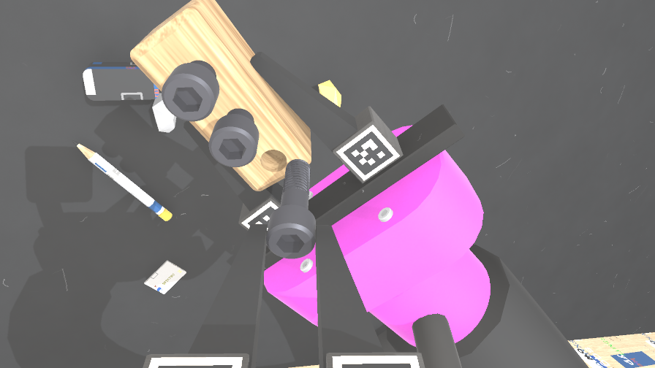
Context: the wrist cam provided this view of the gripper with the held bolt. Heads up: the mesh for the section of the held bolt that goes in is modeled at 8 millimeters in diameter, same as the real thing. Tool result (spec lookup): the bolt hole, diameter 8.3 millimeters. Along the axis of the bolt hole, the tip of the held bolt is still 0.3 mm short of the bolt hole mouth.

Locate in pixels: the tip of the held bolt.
[298, 168]

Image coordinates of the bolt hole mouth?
[273, 161]

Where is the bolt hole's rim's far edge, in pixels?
[273, 171]

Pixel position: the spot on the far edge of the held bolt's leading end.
[297, 178]

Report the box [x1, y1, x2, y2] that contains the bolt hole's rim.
[260, 149, 286, 171]

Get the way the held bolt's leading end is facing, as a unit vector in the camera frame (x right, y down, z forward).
[0.00, -0.59, 0.81]

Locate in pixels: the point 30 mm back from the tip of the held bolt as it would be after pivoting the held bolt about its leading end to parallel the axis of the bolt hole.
[297, 233]

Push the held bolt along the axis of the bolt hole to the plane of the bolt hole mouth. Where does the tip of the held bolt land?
[298, 168]

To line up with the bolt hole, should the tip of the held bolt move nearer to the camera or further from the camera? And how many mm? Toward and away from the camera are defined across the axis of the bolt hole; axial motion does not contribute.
Nearer, 2.2 mm

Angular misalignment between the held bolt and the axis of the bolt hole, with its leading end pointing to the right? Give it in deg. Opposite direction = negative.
3.1

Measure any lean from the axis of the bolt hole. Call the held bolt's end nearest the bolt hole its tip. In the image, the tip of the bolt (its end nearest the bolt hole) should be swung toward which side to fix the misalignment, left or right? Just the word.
left

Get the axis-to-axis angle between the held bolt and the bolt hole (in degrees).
3.1°
